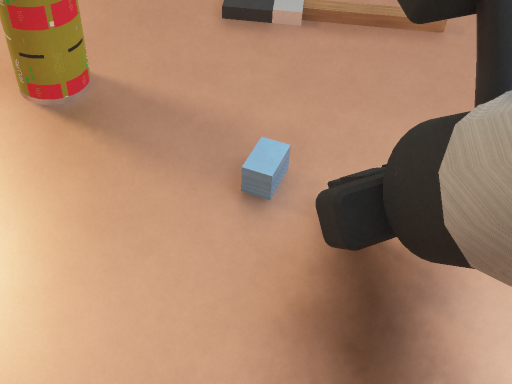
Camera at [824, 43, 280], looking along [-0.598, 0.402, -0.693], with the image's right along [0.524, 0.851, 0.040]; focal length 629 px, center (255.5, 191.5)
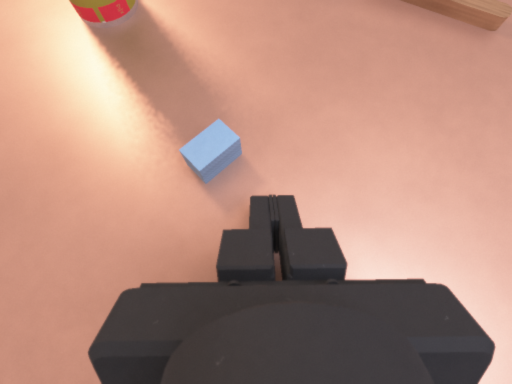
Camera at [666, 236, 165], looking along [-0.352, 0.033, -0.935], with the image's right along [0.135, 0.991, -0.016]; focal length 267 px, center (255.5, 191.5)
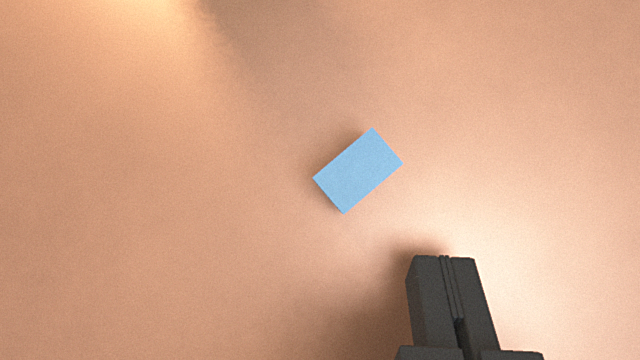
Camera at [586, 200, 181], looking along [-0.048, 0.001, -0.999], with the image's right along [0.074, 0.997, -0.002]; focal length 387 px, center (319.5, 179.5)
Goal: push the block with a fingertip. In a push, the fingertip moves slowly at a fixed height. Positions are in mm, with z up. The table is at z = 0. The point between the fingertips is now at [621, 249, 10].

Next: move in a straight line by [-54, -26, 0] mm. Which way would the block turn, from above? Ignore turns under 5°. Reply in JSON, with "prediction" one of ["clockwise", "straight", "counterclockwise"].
{"prediction": "counterclockwise"}
